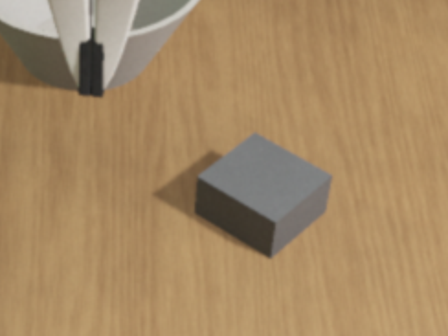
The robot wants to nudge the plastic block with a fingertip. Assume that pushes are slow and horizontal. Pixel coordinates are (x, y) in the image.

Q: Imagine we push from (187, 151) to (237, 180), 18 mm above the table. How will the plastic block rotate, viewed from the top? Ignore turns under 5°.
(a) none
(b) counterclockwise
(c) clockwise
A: b
